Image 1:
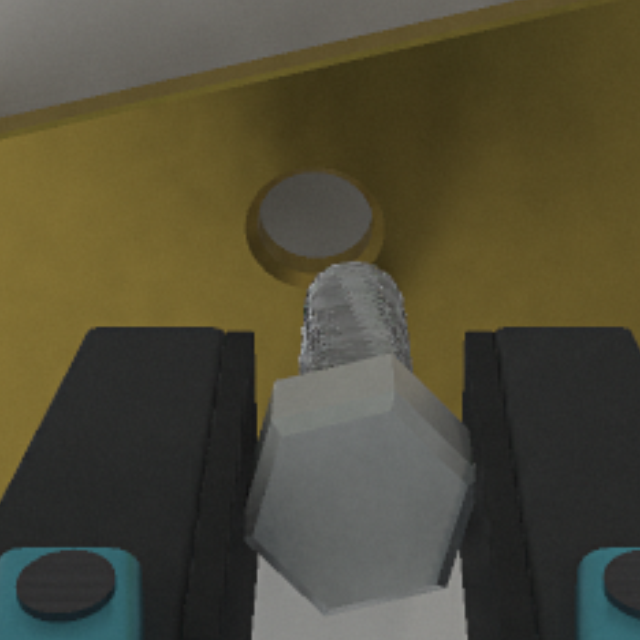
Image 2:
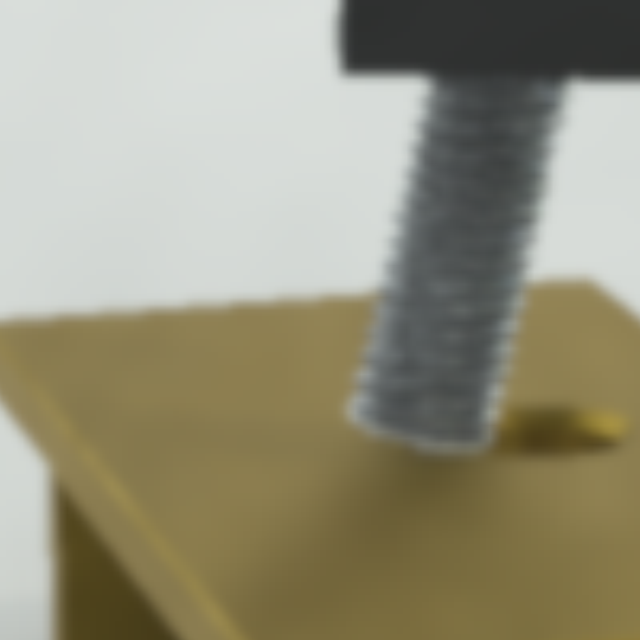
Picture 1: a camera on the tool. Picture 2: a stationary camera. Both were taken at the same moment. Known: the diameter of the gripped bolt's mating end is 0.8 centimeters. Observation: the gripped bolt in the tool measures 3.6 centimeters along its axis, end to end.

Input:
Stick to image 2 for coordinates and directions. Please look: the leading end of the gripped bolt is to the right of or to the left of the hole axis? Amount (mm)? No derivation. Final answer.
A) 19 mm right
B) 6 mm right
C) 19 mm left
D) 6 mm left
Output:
D

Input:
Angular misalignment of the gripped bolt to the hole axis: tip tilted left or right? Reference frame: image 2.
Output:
Left

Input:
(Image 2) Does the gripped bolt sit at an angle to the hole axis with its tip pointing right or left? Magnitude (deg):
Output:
12.8 deg left

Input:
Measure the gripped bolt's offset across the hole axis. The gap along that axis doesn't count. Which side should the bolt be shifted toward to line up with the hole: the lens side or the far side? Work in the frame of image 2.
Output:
the far side

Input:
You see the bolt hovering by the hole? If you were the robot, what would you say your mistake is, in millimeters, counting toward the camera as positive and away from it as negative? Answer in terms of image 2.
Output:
+3 mm
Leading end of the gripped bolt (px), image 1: (354, 308)
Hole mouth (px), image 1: (314, 229)
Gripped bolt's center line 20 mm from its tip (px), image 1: (356, 404)
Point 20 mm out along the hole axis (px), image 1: (307, 375)
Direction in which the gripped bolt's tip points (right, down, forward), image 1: [-0.01, -0.19, 0.98]
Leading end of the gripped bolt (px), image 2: (419, 431)
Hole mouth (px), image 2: (538, 431)
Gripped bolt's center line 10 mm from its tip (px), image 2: (460, 253)
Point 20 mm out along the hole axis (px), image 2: (537, 68)
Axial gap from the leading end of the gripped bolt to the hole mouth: 1 mm
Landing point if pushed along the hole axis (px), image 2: (419, 448)
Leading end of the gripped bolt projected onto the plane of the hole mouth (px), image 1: (354, 301)

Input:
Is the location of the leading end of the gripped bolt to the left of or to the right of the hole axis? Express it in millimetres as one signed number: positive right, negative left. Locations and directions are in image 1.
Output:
+3

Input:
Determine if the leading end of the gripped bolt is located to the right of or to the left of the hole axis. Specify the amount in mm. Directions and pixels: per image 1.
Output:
3 mm right
